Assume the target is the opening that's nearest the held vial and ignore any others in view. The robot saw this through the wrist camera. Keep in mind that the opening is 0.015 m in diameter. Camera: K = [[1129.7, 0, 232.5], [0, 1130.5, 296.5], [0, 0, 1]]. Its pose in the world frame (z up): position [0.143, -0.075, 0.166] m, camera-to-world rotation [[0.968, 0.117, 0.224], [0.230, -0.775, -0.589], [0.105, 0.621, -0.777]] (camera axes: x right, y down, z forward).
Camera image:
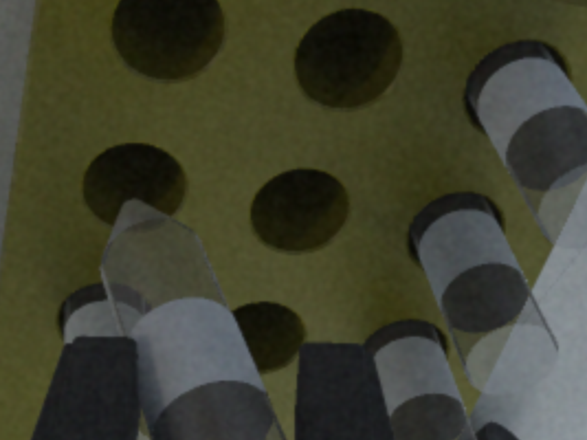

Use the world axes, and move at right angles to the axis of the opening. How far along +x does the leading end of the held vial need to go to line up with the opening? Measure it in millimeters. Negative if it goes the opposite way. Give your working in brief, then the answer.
Move right ≈ 0.4 mm, along [0.97, 0.23, 0.00]
Move farther from the camera ≈ 8.0 mm, along [0.23, -0.97, 0.00]
x: 0.4 × 0.97 + 8.0 × 0.23 = 2.2 mm
Answer: 2.2

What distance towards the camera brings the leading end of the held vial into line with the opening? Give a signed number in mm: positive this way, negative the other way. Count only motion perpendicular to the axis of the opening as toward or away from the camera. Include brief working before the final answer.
Leading end at (132, 209), opening at (134, 189)
Gap along the axis ≈ 17.1 mm
Pushed straight in, it lands at (128, 141)
Its miss has a component of 47.9 px closer to the camera
Scale that way ≈ 5.99 px/mm
Offset = 47.9 / 5.99 = 8.0 mm
Answer: -8.0

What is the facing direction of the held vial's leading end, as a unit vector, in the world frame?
[-0.17, -0.02, -0.99]

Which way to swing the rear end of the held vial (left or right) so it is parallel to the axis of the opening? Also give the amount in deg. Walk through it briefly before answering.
Leading end at (132, 209)
30 mm back along its center line: (189, 362)
If it were straight, that would be at (142, 365)
The difference has a component of 46.9 px right
At about 9.2 px/mm, that's 46.9 / 9.2 = 5.1 mm
Its rear end leans asin(5.1 / 30) = 10° that way, so its leading end points left
Answer: 10° left

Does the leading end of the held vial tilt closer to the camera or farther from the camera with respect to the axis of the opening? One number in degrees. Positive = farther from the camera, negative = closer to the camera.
-1

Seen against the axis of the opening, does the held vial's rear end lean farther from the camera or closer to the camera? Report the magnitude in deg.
1° farther

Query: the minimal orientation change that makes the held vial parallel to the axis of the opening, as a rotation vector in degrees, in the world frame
[1, -10, 0]

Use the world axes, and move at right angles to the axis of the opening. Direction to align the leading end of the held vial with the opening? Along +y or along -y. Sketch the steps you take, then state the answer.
Move right ≈ 0.4 mm, along [0.97, 0.23, 0.00]
Move farther from the camera ≈ 8.0 mm, along [0.23, -0.97, 0.00]
y: 0.4 × 0.23 + 8.0 × -0.97 = -7.7 mm
Answer: -y

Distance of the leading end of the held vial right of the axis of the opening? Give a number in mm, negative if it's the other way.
-0.4

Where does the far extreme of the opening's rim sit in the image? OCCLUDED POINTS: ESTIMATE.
(137, 231)

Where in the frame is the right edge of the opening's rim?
(185, 186)

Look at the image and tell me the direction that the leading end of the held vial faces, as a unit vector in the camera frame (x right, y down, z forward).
[-0.27, -0.61, 0.74]

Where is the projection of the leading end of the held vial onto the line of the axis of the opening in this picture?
(139, 259)

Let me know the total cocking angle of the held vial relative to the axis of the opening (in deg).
10
